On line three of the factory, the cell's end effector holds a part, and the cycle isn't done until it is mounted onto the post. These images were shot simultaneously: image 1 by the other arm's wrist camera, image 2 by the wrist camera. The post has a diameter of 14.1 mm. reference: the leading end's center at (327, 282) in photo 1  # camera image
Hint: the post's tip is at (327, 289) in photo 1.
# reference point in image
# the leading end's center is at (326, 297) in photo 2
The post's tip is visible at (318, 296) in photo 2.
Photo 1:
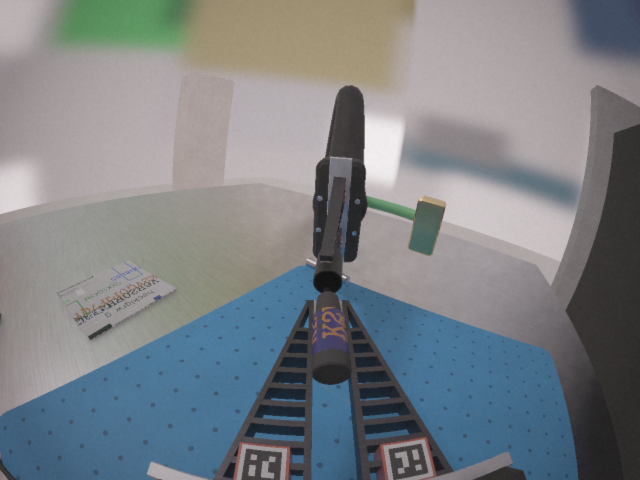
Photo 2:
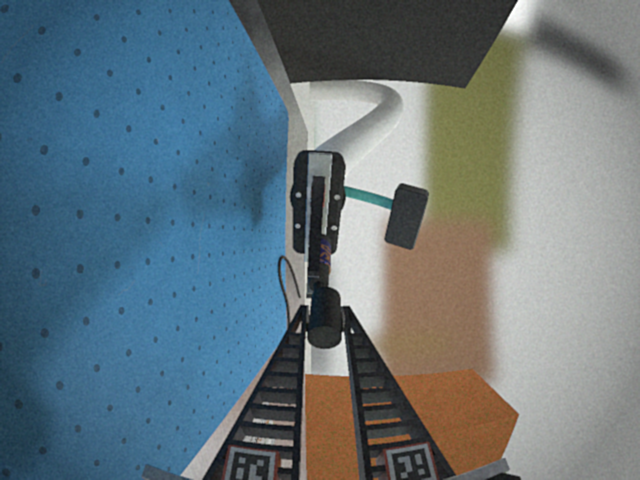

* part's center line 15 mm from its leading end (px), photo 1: (328, 270)
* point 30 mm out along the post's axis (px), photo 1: (325, 264)
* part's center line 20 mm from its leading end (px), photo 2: (325, 321)
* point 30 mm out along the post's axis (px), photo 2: (317, 336)
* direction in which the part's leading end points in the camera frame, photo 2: [0.04, -0.45, 0.89]
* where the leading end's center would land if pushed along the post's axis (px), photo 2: (326, 296)
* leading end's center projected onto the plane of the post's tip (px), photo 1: (327, 283)

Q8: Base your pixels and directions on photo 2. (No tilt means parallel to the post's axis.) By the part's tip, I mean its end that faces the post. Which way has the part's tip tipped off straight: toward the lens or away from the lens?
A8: Away from the lens, by 5°.

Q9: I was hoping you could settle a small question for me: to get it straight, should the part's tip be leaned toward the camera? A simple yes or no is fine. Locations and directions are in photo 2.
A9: Yes
